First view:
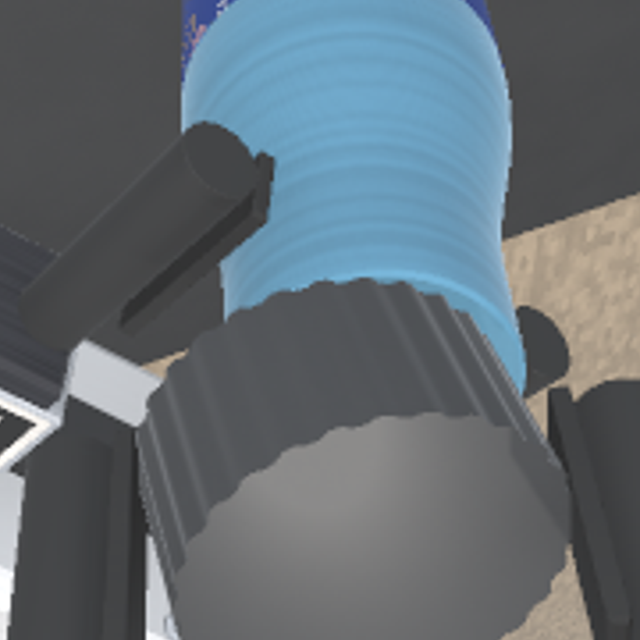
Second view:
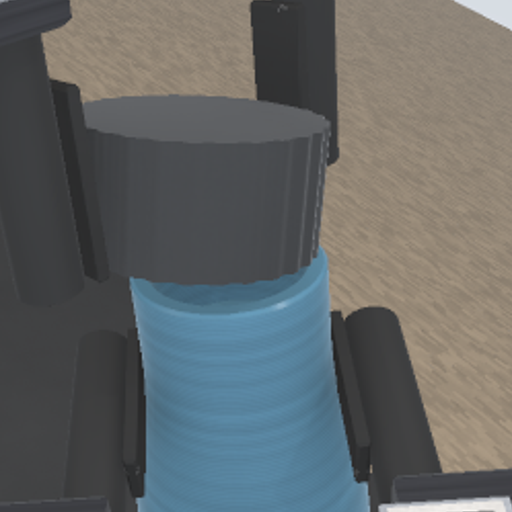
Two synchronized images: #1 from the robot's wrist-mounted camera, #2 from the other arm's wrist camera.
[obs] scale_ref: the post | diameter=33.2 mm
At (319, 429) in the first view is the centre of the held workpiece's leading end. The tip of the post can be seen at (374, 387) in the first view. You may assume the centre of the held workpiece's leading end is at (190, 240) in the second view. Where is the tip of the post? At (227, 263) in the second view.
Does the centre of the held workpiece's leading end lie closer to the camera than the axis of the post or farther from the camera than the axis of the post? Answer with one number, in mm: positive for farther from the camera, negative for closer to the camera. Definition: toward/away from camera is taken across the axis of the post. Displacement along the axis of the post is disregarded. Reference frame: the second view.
-3.3
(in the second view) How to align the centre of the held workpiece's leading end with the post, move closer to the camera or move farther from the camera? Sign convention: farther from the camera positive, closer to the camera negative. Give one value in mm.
+3.3
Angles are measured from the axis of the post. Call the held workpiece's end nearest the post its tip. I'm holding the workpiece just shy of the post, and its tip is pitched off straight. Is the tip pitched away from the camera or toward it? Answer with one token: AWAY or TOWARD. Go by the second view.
TOWARD
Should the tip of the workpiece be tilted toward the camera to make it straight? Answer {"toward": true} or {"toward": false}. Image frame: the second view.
{"toward": false}
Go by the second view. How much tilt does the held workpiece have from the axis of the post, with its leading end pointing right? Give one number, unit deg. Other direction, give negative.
-9
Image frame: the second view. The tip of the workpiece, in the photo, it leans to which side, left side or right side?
left
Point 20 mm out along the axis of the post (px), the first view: (391, 526)
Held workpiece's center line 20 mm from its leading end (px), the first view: (376, 568)
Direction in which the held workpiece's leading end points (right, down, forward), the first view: [-0.20, -0.58, 0.79]
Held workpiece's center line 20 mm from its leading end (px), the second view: (196, 118)
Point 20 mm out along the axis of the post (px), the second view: (215, 153)
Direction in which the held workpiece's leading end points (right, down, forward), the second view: [-0.03, 0.95, 0.32]
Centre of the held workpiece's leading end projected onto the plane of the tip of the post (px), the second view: (195, 276)
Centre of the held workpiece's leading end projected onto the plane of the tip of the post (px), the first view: (316, 385)
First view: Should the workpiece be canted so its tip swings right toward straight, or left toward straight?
Right
